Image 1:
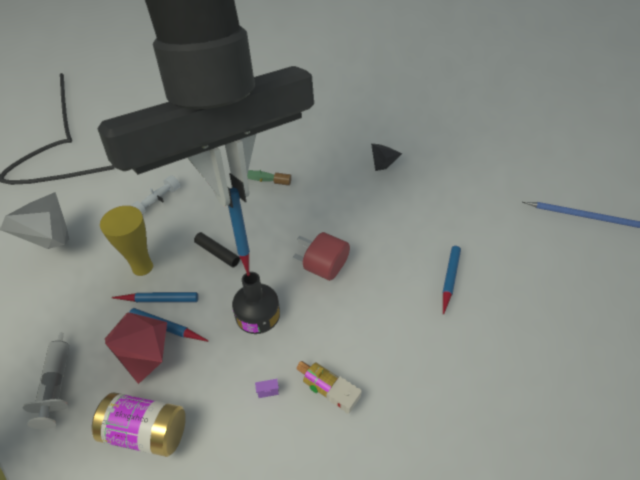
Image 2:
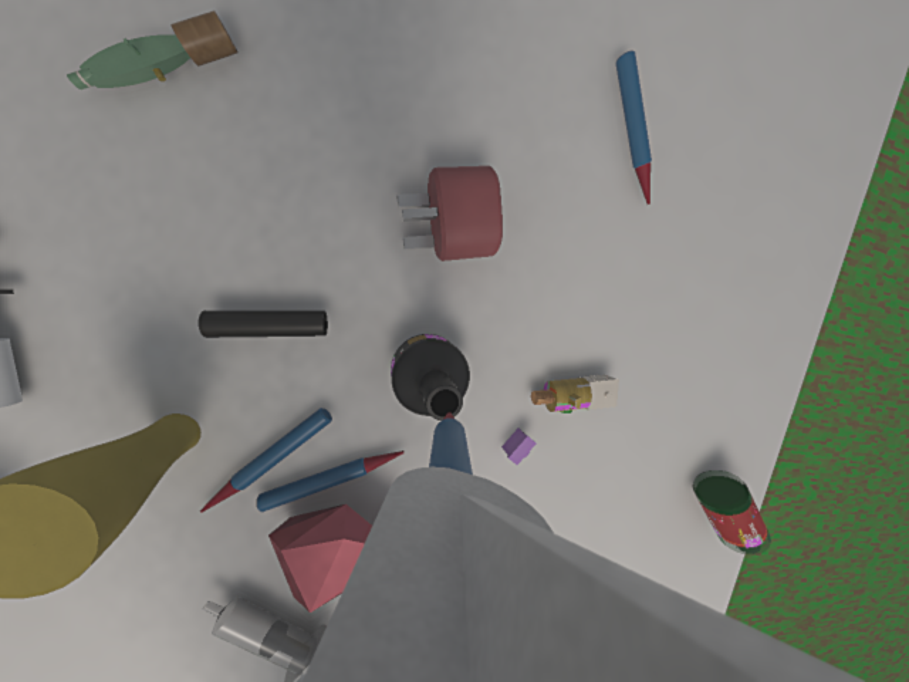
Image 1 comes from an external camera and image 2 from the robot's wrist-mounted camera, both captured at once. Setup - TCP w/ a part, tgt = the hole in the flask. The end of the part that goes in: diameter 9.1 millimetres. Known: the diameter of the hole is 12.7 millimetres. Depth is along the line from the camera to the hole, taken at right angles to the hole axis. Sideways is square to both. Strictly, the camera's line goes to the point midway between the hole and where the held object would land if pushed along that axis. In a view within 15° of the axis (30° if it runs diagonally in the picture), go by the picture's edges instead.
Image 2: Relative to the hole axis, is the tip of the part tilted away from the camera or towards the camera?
Away

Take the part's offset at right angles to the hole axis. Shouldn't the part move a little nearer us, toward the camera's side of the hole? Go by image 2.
Yes
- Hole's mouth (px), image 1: [250, 278]
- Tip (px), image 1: [248, 274]
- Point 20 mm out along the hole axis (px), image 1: [247, 265]
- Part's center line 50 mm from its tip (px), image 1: [239, 228]
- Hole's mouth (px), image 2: [444, 403]
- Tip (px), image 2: [449, 414]
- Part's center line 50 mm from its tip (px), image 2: [450, 465]
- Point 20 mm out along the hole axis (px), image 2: [454, 422]
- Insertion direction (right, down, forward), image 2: [-0.22, -0.16, 0.96]
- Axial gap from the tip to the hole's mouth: 8.2 mm
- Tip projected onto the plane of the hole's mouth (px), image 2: [445, 407]
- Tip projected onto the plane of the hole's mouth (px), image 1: [249, 280]
